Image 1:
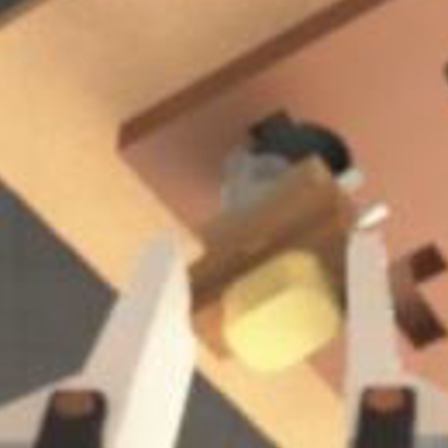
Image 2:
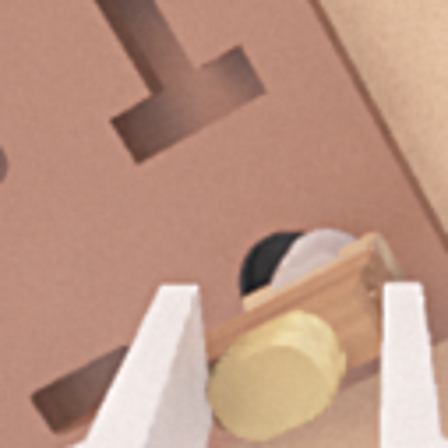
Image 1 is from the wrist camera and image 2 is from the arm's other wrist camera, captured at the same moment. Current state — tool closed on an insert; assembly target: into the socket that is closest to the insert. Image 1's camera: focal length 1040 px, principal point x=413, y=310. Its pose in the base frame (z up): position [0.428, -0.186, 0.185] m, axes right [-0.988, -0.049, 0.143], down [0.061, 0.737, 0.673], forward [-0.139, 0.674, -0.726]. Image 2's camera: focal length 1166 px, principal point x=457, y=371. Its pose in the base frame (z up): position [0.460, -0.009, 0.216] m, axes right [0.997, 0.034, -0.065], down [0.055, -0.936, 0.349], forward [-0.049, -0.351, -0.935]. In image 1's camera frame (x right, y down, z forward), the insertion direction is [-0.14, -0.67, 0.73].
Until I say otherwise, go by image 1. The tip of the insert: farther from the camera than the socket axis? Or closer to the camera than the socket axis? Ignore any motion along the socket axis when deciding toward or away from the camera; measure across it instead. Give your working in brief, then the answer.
Image 1: leading end at x=264, y=190, socket at x=300, y=167
Image 2: leading end at x=332, y=272, socket at x=294, y=286
Let g be the gap along the axis, d the offset away from image 1's camera, and s the offset to the right in image 1
s ≈ -7.3 mm
In image 1 it looks 3.8 mm out along the axis: 0.57 g + 0.82 d + 0.03 s = 3.8
In image 2 it looks -5.7 mm out along the axis: 0.34 g - 0.76 d + 0.55 s = -5.7
Solving: g = 2.3 mm, d = 3.3 mm
Answer: Farther

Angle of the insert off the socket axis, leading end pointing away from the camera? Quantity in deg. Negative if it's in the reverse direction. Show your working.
If it were straight, the insert would be seen about 36° from end-on
It's seen about 29° from end-on
Its rear end leans 36 - 29 = 7° closer to the camera, so its leading end points farther from the camera
Answer: 7

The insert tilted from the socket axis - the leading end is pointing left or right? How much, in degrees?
2° left

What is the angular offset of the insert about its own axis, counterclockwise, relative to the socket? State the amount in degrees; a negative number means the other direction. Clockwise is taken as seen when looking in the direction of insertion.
1

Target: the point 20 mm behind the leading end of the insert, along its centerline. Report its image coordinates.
x=272, y=245

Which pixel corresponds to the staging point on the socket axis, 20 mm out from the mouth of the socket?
x=307, y=230

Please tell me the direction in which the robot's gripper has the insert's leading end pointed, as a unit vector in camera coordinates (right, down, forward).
[-0.18, -0.58, 0.79]

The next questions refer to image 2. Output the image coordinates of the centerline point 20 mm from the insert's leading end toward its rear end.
x=307, y=319

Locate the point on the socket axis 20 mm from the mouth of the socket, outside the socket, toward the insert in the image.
x=270, y=320

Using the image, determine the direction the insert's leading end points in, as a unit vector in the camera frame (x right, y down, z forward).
[0.10, -0.45, 0.89]

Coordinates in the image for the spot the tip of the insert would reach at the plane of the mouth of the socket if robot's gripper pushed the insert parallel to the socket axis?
x=334, y=269

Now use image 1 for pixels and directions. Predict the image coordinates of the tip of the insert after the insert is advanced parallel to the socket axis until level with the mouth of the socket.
x=264, y=183
